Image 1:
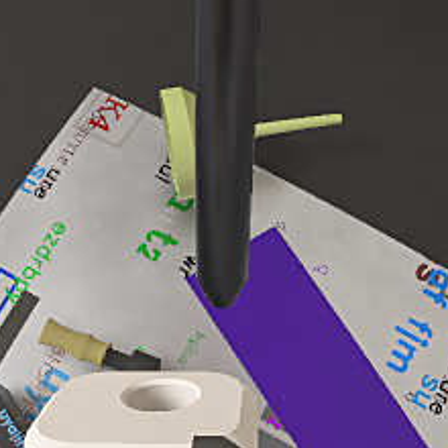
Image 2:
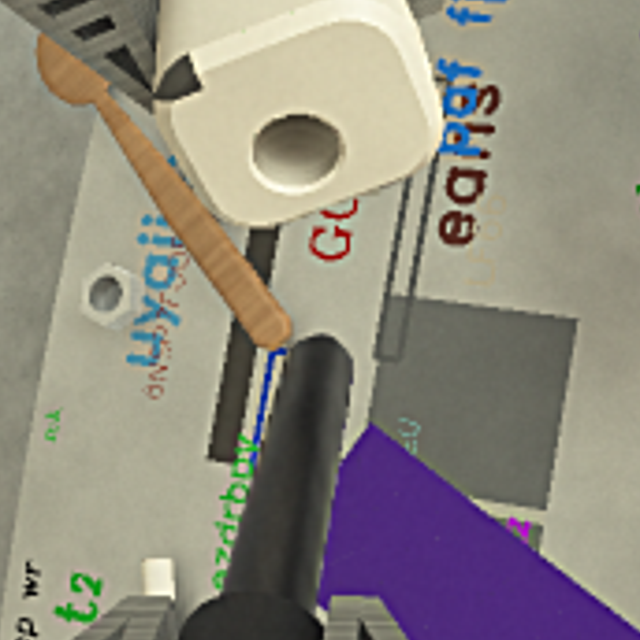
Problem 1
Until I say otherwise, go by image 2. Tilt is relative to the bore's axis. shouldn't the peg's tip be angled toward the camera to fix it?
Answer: yes
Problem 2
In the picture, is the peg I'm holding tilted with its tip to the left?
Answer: No
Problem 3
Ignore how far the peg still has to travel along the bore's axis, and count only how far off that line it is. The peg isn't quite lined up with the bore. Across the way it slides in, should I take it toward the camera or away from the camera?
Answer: toward
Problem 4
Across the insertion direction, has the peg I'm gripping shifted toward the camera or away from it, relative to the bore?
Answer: It has shifted away from the camera.
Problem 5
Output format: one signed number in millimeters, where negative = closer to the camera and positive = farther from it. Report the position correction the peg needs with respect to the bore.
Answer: -24.4
